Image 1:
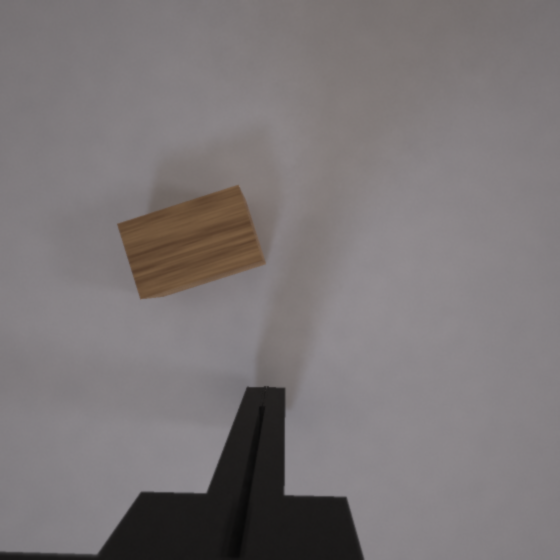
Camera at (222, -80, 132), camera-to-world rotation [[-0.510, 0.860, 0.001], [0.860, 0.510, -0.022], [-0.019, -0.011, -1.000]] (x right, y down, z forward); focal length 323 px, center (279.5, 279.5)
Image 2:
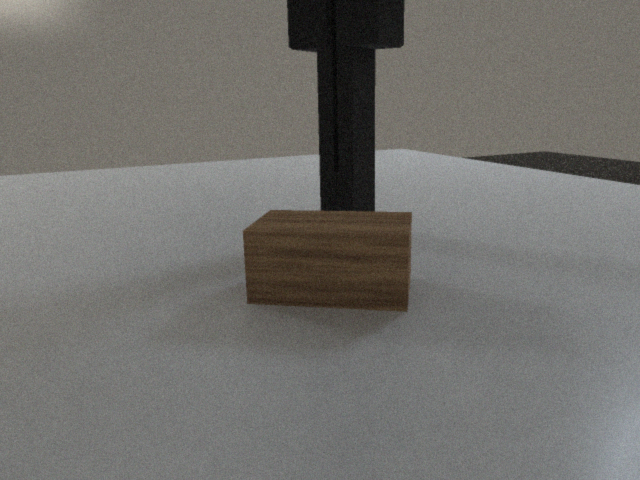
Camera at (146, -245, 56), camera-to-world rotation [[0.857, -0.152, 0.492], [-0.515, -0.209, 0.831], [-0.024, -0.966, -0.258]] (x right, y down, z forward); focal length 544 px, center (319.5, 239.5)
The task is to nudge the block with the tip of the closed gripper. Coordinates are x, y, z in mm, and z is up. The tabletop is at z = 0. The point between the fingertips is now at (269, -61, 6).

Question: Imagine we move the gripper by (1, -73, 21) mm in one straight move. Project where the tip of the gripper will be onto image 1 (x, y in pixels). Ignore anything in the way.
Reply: (68, 325)

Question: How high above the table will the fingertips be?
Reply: 27 mm

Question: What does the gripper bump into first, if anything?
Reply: Nothing

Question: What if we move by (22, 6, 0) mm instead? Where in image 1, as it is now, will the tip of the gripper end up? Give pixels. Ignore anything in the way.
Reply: (249, 469)
